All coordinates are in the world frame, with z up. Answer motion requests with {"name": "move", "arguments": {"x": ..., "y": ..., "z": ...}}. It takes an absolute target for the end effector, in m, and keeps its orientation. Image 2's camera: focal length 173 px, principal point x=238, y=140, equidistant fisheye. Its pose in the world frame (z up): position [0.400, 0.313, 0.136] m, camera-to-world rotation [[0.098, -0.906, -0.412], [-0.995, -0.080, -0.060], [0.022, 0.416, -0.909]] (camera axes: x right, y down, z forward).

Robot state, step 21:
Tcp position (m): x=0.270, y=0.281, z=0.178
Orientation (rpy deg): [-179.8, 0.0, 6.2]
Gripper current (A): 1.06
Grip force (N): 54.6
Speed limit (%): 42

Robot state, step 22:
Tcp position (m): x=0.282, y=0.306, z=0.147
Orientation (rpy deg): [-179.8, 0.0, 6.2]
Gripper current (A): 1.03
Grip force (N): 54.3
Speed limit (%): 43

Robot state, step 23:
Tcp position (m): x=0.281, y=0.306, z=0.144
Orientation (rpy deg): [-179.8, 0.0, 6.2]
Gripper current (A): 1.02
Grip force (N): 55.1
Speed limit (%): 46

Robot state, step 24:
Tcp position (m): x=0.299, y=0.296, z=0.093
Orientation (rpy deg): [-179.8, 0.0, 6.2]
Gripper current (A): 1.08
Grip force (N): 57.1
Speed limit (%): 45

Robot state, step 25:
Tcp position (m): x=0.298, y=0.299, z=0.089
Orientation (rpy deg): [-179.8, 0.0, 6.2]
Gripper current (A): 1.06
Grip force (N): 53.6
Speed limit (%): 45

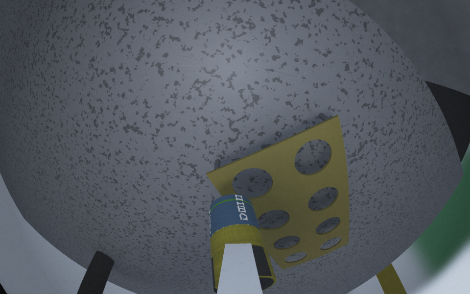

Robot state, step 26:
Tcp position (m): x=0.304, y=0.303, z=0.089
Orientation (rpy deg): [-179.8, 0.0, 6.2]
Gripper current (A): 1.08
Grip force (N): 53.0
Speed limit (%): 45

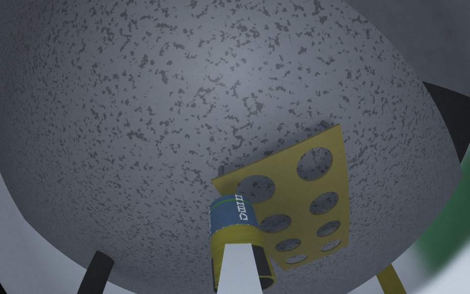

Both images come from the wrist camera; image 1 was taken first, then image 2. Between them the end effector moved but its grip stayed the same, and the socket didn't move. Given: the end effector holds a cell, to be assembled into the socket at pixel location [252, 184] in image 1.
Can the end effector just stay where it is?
{"name": "move", "arguments": {"x": 0.304, "y": 0.303, "z": 0.089}}
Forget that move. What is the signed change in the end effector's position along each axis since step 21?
x=0.034, y=0.022, z=-0.089
